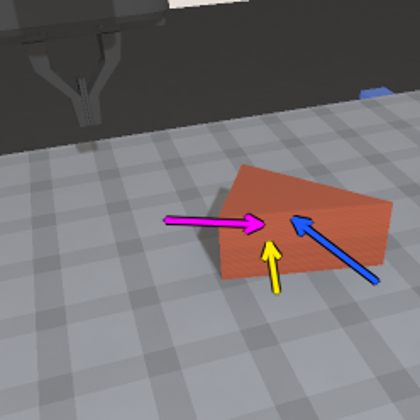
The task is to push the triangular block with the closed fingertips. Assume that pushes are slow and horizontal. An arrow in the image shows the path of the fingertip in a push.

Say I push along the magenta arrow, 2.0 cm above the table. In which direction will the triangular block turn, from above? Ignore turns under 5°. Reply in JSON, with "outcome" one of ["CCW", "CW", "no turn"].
{"outcome": "no turn"}
